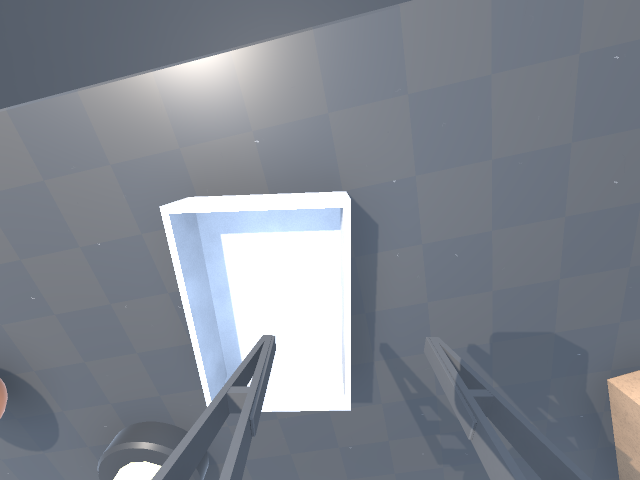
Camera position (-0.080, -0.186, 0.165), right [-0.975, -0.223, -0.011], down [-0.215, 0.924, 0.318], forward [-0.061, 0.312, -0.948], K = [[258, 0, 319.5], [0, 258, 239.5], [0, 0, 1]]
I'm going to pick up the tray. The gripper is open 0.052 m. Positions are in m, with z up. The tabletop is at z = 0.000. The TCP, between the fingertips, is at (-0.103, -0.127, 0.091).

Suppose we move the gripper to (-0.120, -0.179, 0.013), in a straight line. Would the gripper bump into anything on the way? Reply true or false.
true
